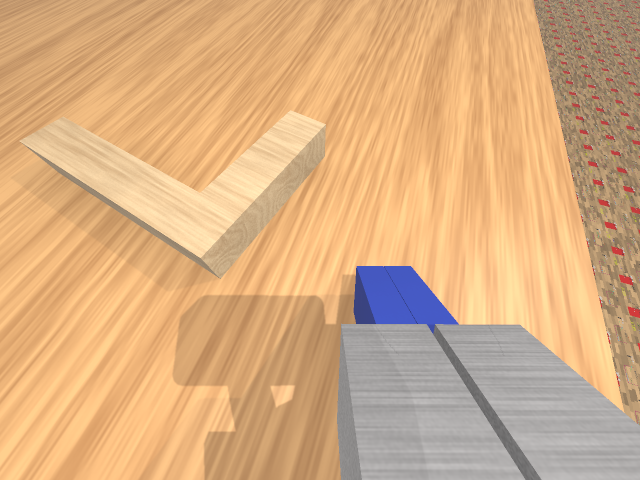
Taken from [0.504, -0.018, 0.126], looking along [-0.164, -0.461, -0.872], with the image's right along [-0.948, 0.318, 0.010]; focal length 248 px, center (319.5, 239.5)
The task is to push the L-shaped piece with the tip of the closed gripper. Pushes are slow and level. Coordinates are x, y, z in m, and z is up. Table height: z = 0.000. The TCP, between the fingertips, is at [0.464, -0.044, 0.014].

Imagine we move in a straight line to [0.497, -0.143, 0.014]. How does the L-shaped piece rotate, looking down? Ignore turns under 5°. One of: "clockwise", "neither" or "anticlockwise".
anticlockwise

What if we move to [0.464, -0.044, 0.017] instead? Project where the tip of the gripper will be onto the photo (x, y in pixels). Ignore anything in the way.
[381, 285]

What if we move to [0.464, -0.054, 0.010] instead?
[370, 272]
